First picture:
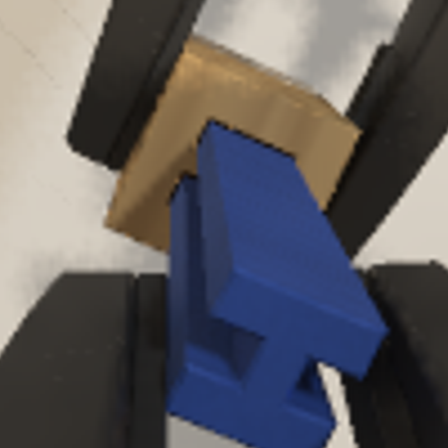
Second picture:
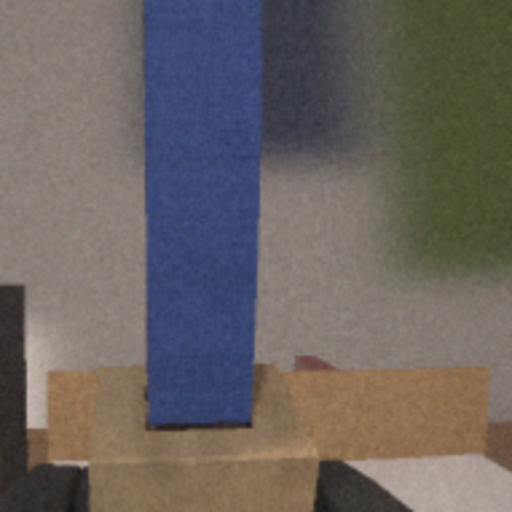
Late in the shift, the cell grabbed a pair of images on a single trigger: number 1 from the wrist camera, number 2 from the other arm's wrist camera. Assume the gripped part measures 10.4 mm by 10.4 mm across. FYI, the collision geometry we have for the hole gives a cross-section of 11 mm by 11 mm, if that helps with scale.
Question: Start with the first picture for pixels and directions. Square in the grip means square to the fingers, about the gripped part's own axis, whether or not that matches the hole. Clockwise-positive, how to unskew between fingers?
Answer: -26°
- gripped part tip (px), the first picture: (232, 181)
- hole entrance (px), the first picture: (232, 180)
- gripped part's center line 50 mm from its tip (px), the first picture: (259, 306)
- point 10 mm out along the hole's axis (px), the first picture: (235, 197)
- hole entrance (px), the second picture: (196, 404)
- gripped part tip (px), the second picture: (195, 402)
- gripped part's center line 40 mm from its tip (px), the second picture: (198, 18)
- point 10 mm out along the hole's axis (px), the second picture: (198, 318)
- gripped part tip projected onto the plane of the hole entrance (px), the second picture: (195, 404)
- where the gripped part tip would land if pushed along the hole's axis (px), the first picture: (232, 181)
